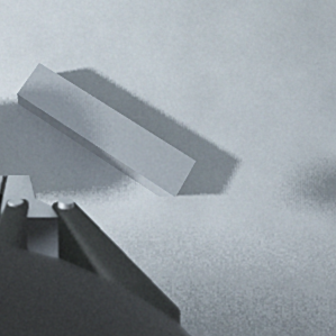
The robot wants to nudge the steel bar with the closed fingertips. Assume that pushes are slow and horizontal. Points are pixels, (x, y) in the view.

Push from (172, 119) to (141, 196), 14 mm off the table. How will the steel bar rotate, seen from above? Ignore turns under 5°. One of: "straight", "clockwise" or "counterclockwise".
clockwise
